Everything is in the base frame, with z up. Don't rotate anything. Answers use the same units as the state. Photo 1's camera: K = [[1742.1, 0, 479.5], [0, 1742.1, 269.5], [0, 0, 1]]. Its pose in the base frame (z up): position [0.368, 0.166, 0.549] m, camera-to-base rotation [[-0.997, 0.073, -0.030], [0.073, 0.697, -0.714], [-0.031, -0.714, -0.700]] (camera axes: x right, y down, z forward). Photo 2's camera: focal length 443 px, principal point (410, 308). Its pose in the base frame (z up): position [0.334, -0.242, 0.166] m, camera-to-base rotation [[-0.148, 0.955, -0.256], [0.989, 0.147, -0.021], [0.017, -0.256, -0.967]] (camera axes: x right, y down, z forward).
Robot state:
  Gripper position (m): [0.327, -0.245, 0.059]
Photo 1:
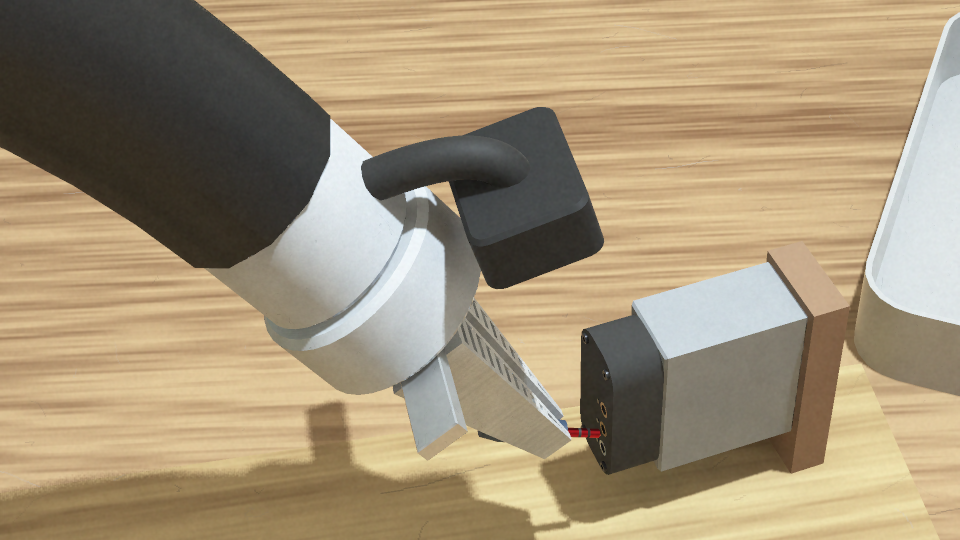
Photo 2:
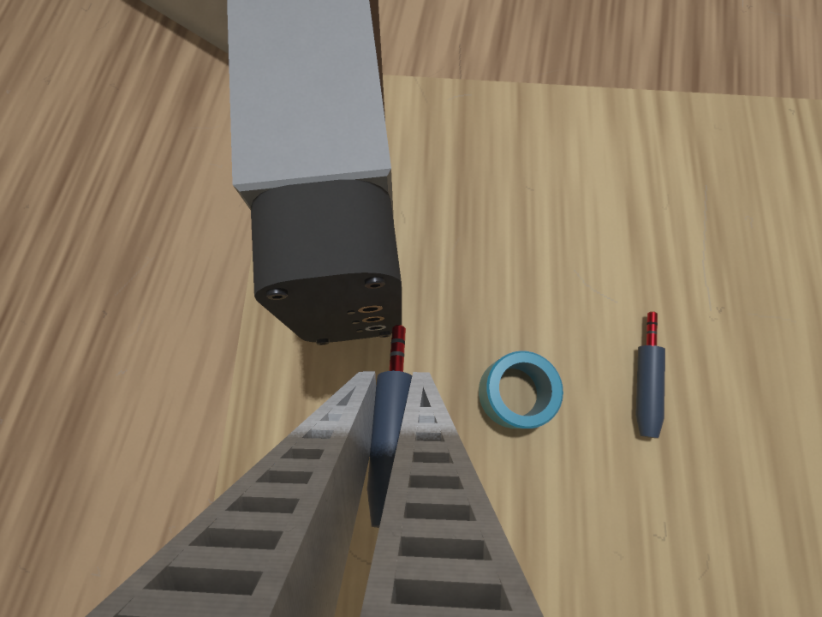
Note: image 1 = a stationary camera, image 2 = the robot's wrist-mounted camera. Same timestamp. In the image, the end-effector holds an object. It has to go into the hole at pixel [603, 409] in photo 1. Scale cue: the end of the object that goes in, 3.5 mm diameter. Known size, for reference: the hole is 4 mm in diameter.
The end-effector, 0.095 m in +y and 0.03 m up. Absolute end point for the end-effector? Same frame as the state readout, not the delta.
[0.327, -0.150, 0.089]
